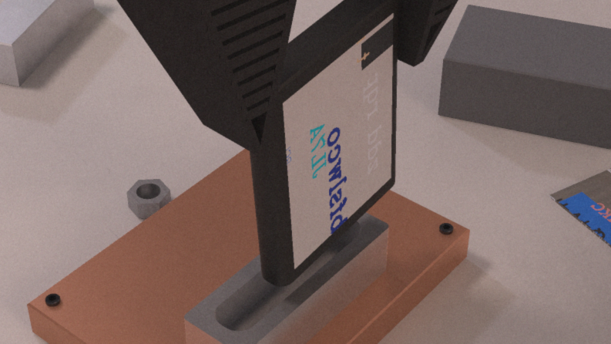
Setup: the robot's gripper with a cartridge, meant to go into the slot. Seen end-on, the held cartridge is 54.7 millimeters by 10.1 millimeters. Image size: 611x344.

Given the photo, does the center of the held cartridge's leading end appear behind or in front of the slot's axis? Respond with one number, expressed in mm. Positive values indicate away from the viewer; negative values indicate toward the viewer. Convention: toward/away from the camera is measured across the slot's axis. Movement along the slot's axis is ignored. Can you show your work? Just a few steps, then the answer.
Leading end at (330, 226), slot at (290, 269)
Gap along the axis ≈ 6.5 mm
Pushed straight in, it lands at (330, 243)
Its miss has a component of 26.7 px away from the viewer
Scale that way ≈ 2.39 px/mm
Offset = 26.7 / 2.39 = 11.2 mm
Final answer: 11.2

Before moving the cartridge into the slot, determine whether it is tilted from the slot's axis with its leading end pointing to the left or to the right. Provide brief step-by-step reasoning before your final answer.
Leading end at (330, 226)
50 mm back along its center line: (325, 91)
If it were straight, that would be at (334, 82)
The difference has a component of 8.9 px to the left
At about 3.86 px/mm, that's 8.9 / 3.86 = 2.3 mm
Its tail end leans asin(2.3 / 50) = 3° that way, so its leading end points to the right
Final answer: Right

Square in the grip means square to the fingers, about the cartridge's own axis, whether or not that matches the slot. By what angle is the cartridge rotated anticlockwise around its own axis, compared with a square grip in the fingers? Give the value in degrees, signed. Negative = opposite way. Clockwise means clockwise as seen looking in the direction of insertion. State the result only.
4

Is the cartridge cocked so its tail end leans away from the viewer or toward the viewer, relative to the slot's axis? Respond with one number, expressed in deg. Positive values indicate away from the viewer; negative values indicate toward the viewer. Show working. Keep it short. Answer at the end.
If it were straight, the cartridge would be seen about 48° from end-on
It's seen about 44° from end-on
Its tail end leans 48 - 44 = 4° toward the viewer, so its leading end points away from the viewer
Final answer: -4
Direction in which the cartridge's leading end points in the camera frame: [0.06, 0.74, 0.67]
